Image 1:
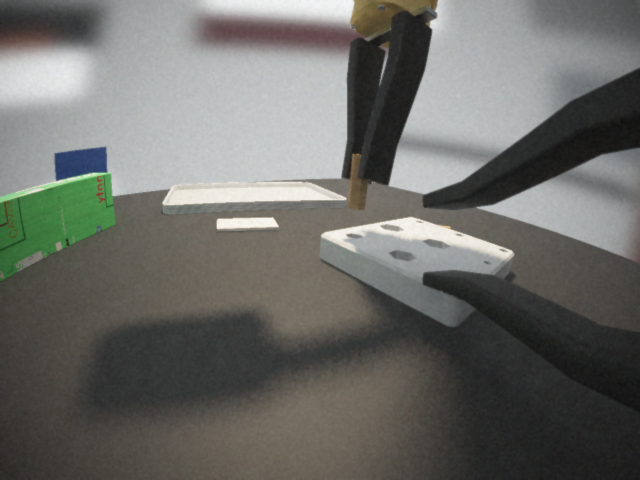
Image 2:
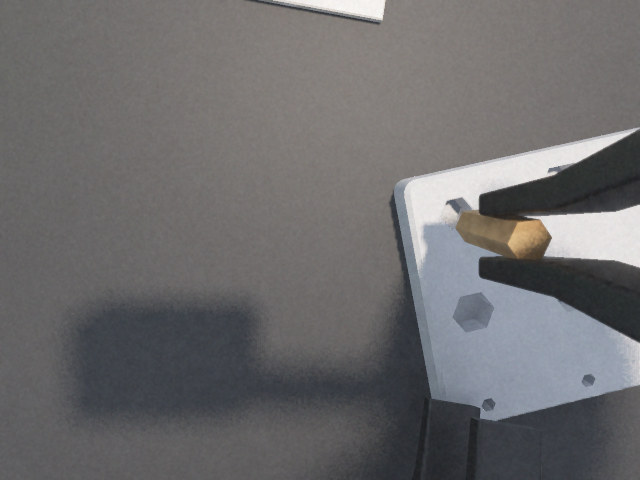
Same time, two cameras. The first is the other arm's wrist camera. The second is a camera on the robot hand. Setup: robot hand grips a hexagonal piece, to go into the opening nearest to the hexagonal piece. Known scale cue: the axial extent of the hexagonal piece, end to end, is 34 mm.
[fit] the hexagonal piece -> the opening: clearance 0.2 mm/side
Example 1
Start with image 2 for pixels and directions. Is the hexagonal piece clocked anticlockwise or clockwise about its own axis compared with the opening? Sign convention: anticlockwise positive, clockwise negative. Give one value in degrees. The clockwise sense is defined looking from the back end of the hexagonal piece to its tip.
-5

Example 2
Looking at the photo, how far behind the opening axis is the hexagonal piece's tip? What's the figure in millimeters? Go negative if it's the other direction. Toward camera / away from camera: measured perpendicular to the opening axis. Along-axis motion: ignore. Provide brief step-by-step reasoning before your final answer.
Image 2: tip at (472, 225), opening at (457, 212)
Image 1: tip at (356, 207), opening at (354, 235)
Let g be the gap along the axis, d the offset away from image 2's camera, and s the offset downward in image 2
s ≈ 3.1 mm
In image 2 it looks 5.7 mm out along the axis: 0.39 g + 0.92 d - 0.02 s = 5.7
In image 1 it looks 17.9 mm out along the axis: 0.95 g + 0.12 d - 0.28 s = 17.9
Solving: g = 20.0 mm, d = -2.2 mm
Answer: -2.2
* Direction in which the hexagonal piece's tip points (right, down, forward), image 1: [-0.08, 0.94, 0.33]
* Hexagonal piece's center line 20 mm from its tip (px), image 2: (502, 233)
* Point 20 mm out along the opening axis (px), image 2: (481, 218)
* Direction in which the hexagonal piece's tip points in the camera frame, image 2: [-0.08, -0.14, 0.99]
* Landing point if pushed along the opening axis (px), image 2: (449, 219)
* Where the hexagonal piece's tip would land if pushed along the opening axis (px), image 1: (352, 237)
